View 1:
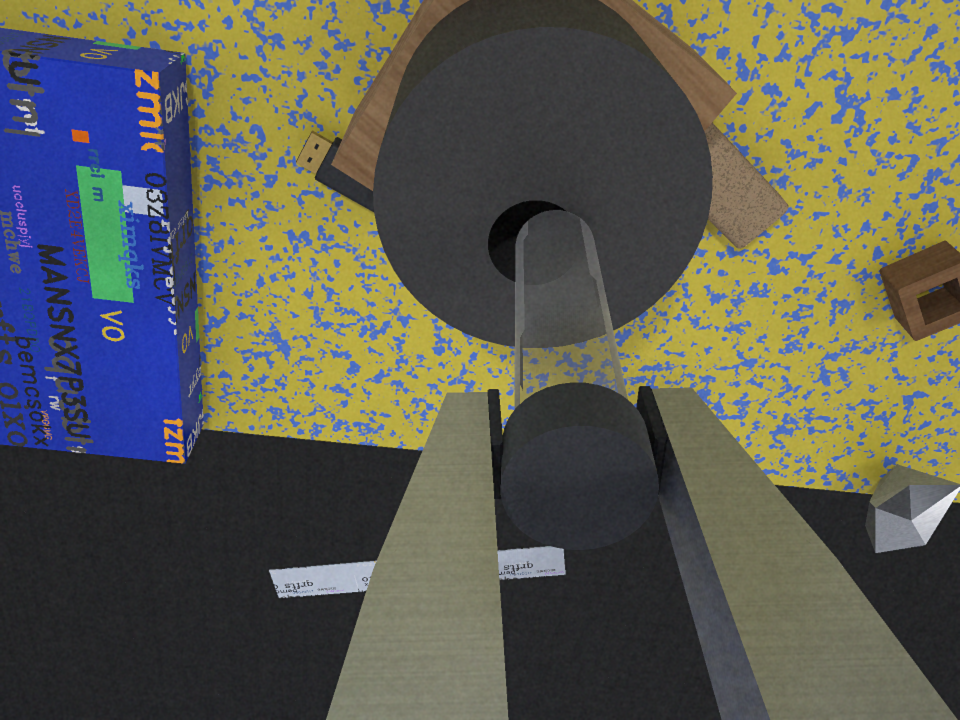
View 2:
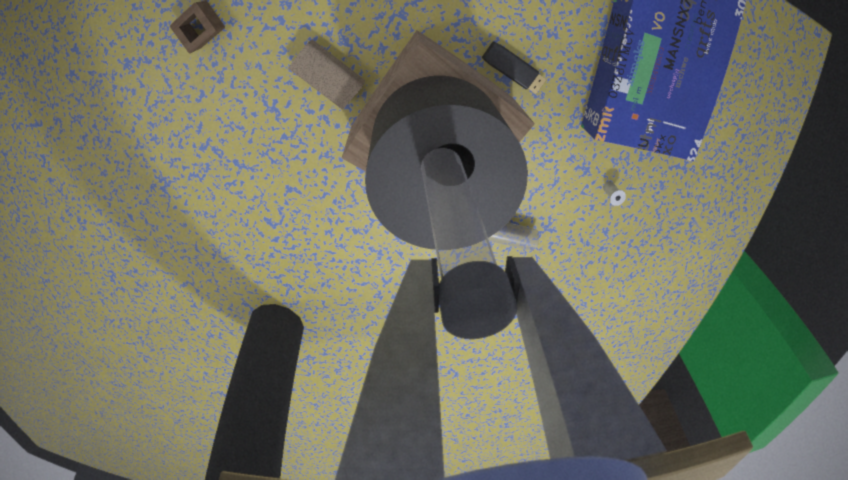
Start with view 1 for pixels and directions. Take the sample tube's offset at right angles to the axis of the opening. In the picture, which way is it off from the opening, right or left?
right
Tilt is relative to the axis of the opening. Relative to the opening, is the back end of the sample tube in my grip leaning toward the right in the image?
No
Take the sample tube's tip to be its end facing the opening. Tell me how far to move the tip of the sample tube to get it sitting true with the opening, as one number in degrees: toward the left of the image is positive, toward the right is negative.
1.9°
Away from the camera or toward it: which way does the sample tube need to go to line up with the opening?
toward
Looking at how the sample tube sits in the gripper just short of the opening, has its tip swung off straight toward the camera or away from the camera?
Its tip has swung 3.0° away from the camera.
